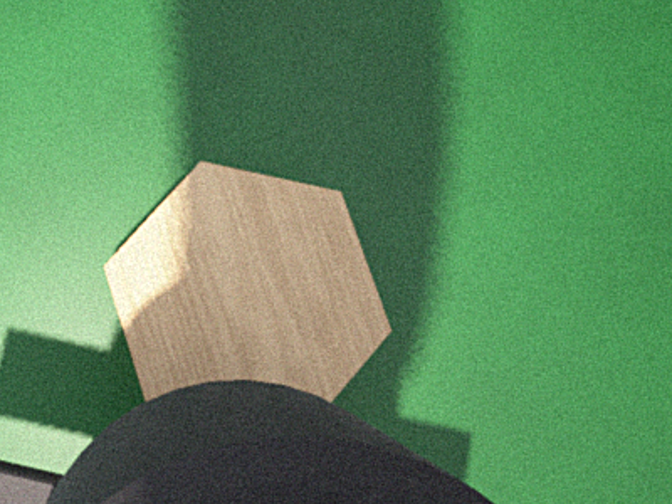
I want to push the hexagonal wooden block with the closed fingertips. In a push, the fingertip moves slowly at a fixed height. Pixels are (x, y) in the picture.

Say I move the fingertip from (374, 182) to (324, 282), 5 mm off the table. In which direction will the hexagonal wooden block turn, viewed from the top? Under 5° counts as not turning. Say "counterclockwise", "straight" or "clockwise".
clockwise
